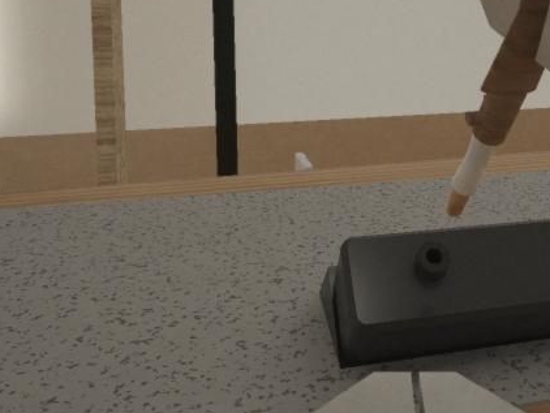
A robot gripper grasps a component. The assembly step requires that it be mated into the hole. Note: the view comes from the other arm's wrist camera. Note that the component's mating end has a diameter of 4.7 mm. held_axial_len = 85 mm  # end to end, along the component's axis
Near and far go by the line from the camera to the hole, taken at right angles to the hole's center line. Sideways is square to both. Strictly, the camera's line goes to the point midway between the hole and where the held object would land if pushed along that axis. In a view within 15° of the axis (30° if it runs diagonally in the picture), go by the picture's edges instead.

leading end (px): x=452, y=211
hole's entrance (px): x=434, y=256
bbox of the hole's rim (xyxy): [426, 248, 442, 264]
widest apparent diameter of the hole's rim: 17 px
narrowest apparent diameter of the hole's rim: 15 px
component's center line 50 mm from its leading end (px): x=507, y=89
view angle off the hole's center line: 30°
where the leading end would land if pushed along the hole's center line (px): x=432, y=259

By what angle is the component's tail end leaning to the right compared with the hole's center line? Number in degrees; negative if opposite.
1

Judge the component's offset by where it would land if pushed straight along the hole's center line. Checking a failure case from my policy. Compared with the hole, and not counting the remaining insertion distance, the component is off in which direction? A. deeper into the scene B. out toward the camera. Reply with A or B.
B

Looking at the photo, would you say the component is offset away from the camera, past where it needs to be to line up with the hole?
No
